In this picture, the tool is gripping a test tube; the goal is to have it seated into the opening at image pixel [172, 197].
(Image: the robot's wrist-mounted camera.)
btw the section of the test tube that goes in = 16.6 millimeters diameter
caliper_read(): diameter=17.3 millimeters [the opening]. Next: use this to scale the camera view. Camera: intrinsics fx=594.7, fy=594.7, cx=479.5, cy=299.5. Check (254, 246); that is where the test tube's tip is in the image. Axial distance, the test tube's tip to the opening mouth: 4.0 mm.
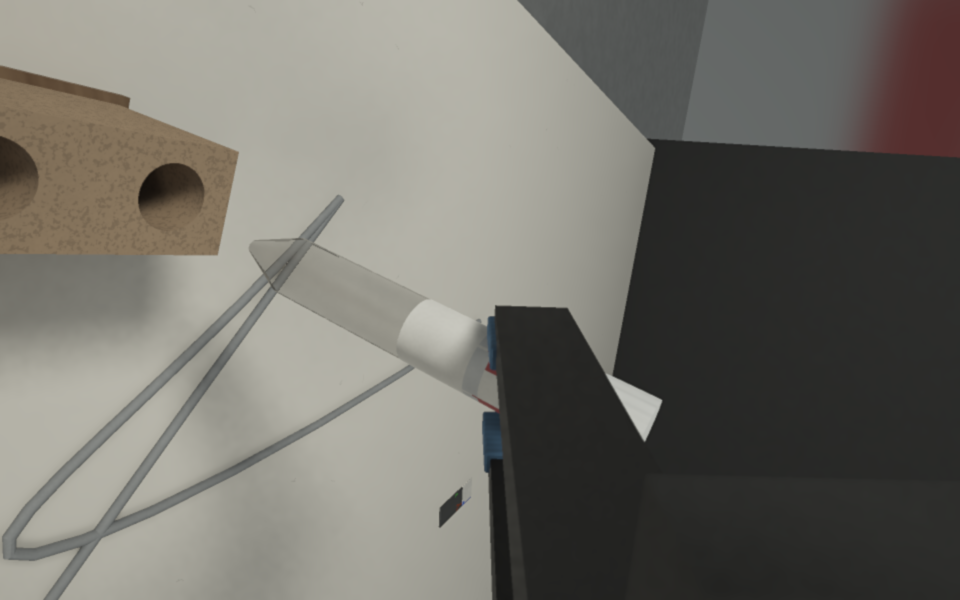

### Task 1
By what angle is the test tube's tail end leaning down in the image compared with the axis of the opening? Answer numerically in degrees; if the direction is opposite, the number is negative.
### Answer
1
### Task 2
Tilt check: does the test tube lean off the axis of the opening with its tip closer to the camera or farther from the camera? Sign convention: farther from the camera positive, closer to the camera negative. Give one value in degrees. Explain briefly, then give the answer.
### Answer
Tip at (254, 246)
50 mm back along its center line: (393, 318)
If it were straight, that would be at (389, 312)
The difference has a component of 6.9 px farther from the camera
At about 2.16 px/mm, that's 6.9 / 2.16 = 3.2 mm
Its tail end leans asin(3.2 / 50) = 4° that way, so its tip points closer to the camera
Answer: -4
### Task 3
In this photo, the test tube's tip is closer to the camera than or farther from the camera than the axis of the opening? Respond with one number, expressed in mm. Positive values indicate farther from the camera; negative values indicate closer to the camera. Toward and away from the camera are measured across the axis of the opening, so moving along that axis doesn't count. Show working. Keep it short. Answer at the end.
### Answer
Tip at (254, 246), opening at (172, 197)
Gap along the axis ≈ 4.0 mm
Pushed straight in, it lands at (245, 242)
Its miss has a component of 84.6 px farther from the camera
Scale that way ≈ 3.18 px/mm
Offset = 84.6 / 3.18 = 26.6 mm
Answer: 26.6
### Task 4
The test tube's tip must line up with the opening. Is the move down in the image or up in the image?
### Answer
Up
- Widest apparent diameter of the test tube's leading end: 15 px
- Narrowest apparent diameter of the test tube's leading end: 11 px
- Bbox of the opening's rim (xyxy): [138, 162, 204, 230]
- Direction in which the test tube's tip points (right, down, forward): [-0.84, -0.39, 0.37]
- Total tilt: 4 deg
